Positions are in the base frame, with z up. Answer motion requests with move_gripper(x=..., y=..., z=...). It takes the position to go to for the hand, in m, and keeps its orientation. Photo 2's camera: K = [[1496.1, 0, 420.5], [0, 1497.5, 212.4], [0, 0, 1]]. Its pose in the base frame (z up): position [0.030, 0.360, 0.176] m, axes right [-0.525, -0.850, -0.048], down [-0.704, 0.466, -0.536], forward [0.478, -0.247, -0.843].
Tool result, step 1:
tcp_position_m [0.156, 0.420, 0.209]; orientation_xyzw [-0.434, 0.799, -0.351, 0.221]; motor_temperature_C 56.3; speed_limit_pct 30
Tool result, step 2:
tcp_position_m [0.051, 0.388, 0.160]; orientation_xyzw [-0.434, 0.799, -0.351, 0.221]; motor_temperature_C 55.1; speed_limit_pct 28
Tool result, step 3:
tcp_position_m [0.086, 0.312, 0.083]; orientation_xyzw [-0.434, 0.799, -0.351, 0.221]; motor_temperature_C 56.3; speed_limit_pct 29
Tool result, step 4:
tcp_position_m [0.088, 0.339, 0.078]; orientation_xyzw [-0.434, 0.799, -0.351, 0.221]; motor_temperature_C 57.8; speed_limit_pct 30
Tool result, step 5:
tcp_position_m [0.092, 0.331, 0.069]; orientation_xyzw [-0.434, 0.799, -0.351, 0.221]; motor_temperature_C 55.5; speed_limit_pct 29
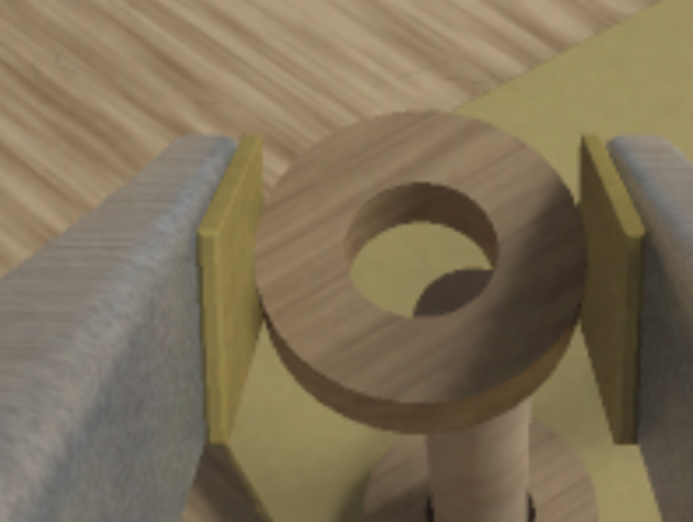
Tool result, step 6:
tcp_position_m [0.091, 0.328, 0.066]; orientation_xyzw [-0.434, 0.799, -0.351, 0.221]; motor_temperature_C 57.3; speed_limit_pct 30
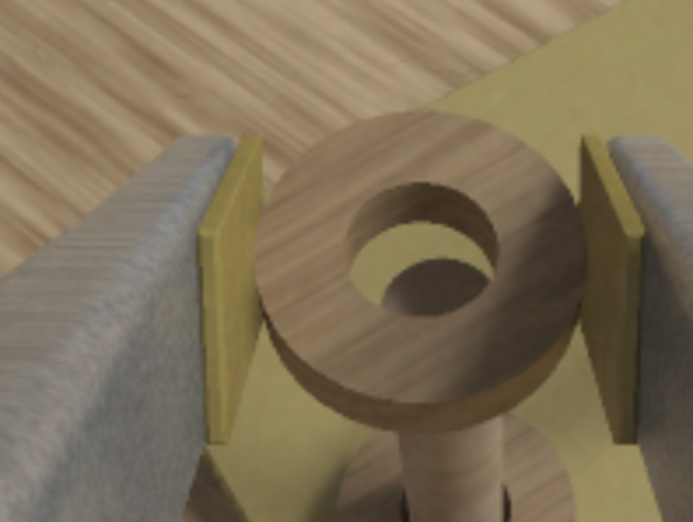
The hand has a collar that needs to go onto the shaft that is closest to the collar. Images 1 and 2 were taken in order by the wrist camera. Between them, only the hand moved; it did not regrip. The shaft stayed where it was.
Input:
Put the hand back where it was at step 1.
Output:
move_gripper(x=0.156, y=0.420, z=0.209)
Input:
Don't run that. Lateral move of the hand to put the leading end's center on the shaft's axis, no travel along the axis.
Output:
move_gripper(x=0.090, y=0.327, z=0.066)
